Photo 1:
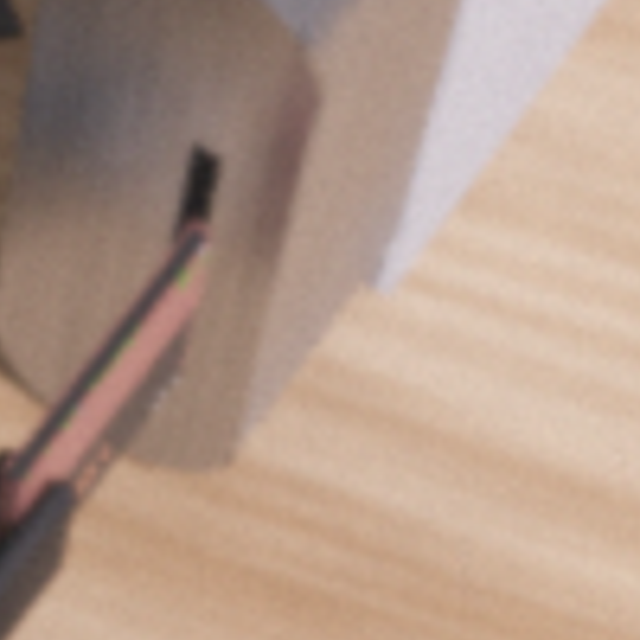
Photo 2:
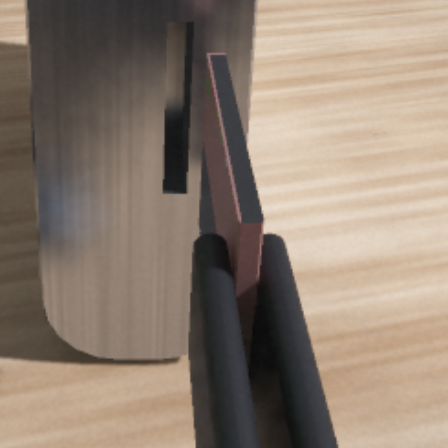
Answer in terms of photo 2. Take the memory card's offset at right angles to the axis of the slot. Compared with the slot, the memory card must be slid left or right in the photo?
Left
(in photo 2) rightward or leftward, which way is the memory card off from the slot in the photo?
rightward
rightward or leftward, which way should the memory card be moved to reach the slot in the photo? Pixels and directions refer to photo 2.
leftward
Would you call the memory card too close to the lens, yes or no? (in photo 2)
No
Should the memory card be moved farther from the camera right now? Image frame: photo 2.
No
